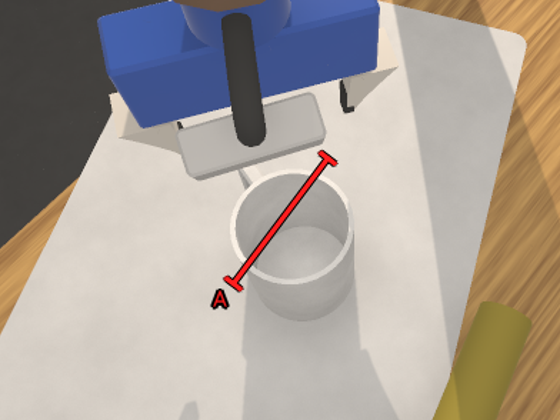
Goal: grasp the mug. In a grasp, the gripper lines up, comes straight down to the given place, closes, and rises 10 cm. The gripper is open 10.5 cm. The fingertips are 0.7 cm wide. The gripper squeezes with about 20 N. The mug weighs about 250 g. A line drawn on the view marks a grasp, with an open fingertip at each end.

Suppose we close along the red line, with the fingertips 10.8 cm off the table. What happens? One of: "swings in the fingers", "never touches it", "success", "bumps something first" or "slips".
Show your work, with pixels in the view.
Open fingertips: [233, 283] and [327, 158]
Way in: clear.
Between the pads: nothing. They close 0.5 cm short of it.
Answer: never touches it
